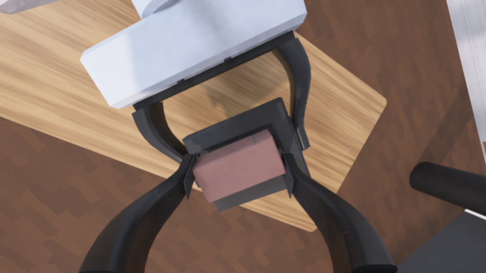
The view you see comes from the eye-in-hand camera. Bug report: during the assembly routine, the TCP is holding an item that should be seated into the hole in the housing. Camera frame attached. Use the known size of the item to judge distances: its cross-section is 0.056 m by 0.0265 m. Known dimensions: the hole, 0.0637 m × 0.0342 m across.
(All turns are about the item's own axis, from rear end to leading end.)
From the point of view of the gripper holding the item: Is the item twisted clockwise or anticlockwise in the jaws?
anticlockwise
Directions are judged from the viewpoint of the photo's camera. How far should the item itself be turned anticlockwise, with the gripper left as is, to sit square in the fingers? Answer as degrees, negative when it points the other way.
-23
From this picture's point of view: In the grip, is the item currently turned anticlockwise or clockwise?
anticlockwise
